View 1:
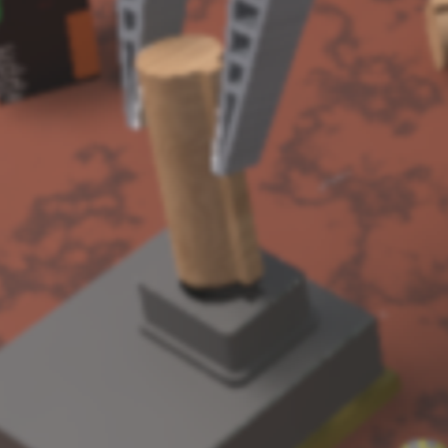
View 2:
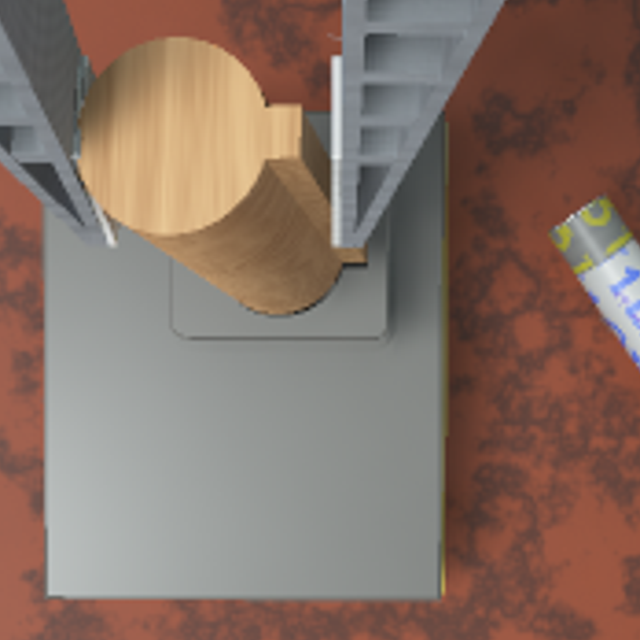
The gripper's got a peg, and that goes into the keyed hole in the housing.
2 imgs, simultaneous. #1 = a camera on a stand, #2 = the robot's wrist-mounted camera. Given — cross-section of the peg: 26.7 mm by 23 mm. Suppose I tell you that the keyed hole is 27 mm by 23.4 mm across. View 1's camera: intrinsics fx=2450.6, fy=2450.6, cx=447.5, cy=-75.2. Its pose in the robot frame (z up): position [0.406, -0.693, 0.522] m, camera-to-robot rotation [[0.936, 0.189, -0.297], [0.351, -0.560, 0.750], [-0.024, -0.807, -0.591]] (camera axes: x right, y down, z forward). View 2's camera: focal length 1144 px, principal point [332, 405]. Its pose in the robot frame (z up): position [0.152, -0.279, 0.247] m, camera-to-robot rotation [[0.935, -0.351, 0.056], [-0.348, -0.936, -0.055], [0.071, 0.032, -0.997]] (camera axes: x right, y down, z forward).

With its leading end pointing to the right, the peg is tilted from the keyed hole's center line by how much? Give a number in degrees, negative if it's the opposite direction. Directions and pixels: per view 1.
1

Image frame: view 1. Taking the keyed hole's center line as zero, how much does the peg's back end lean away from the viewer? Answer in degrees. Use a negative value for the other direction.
10

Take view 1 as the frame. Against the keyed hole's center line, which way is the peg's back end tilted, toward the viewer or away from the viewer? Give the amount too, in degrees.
Away, 10°
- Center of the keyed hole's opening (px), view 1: [220, 275]
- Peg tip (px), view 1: [218, 263]
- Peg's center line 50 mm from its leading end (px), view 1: [188, 103]
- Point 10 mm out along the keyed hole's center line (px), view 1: [215, 248]
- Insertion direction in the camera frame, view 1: [0.08, 0.83, 0.55]
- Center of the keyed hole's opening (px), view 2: [279, 249]
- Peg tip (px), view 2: [278, 246]
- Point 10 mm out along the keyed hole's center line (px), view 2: [276, 243]
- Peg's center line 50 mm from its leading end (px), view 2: [203, 169]
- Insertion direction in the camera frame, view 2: [0.00, -0.03, 1.00]
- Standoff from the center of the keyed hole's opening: 0.45 cm
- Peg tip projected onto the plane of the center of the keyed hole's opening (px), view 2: [279, 249]
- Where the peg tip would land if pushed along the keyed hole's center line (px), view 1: [220, 275]
